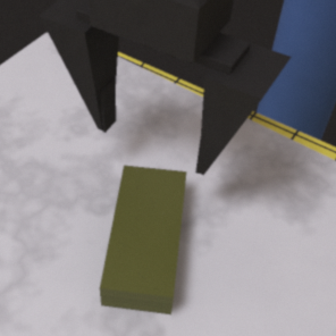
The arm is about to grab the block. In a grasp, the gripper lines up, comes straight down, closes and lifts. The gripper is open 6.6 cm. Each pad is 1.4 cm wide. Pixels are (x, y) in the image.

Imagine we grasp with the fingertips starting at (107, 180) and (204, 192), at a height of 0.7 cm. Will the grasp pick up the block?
Yes
